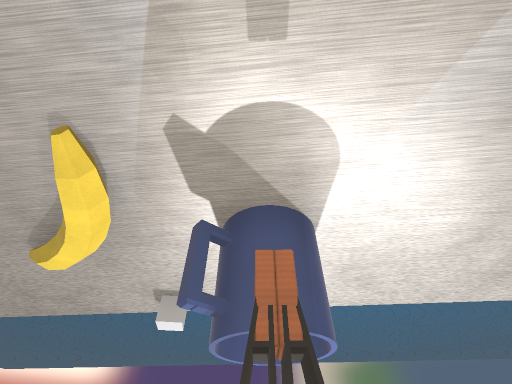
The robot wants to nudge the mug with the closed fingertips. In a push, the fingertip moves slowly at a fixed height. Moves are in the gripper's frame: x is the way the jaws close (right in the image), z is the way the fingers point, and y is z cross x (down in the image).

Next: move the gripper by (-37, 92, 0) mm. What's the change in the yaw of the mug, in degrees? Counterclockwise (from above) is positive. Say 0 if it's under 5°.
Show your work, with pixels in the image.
The push goes from (273, 260) to (215, 330).
In the image, it goes mostly down.
The center of mass is at (263, 273). Projected to the push's height, it's at (265, 326).
The push's line passes left of the center of mass.
Pushing down, left of the center of mass, turns it counterclockwise.
Answer: 37
